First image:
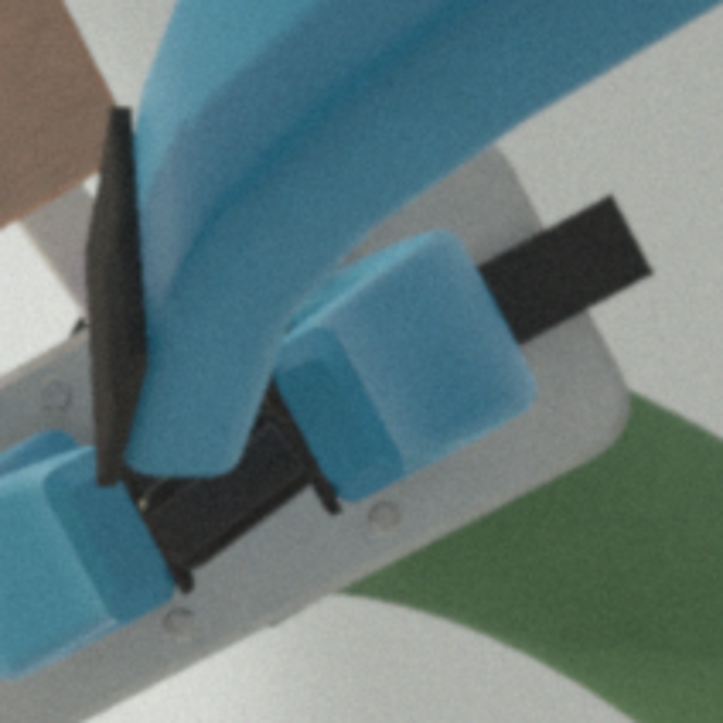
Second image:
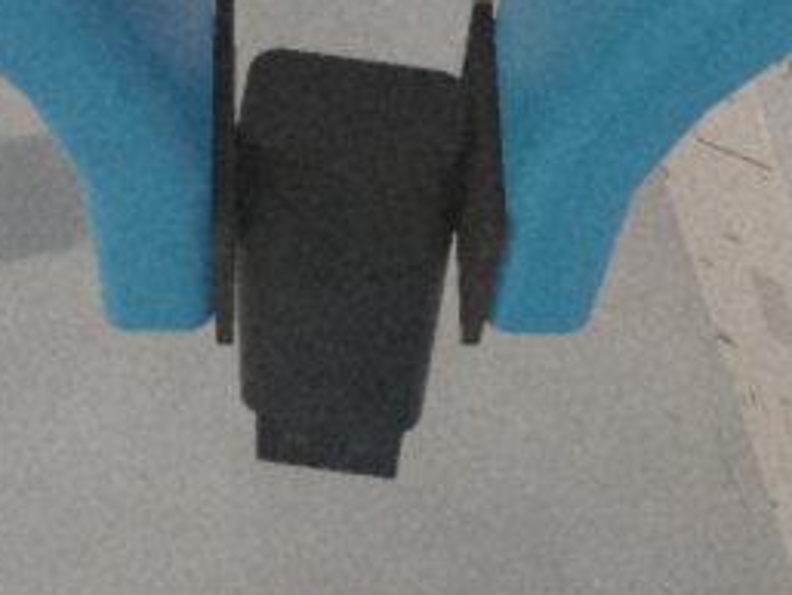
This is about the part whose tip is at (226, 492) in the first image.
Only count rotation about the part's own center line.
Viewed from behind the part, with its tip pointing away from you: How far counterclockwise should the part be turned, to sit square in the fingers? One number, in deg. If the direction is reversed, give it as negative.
9
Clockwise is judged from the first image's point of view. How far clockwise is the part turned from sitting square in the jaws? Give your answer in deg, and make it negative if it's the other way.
-9
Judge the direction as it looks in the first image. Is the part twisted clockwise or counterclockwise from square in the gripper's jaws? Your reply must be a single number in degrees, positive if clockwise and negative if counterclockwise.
-9
